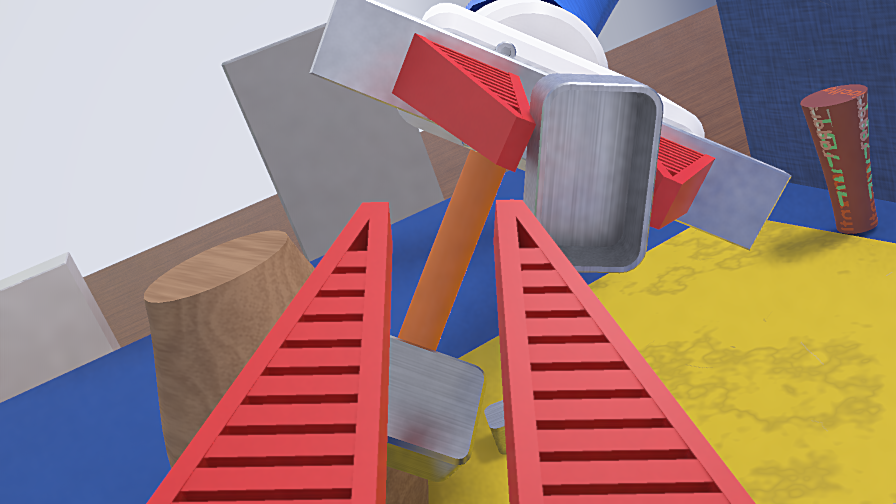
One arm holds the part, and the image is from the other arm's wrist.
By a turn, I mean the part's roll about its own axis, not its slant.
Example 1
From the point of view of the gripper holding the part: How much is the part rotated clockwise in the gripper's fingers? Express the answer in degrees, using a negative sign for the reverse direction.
20
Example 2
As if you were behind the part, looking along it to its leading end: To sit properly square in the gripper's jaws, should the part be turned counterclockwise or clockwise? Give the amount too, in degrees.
20° counterclockwise
